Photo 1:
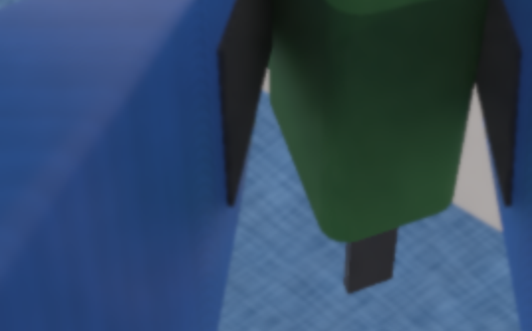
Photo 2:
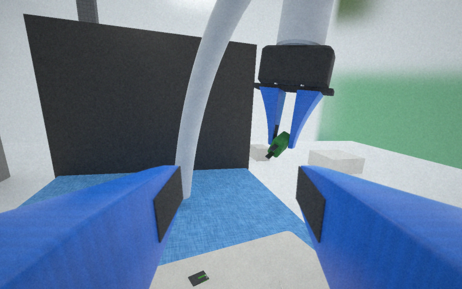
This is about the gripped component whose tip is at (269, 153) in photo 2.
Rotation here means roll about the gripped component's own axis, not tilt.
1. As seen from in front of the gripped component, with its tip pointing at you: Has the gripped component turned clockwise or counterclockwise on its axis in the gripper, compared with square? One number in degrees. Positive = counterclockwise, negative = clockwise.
-22

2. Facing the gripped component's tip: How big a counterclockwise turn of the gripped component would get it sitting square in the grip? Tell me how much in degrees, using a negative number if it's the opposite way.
22

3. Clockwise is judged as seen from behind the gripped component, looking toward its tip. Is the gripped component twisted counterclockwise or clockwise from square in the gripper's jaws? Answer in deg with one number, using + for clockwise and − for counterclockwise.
-22

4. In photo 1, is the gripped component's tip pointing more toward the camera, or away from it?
away

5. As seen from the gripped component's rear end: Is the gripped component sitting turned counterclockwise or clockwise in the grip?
counterclockwise
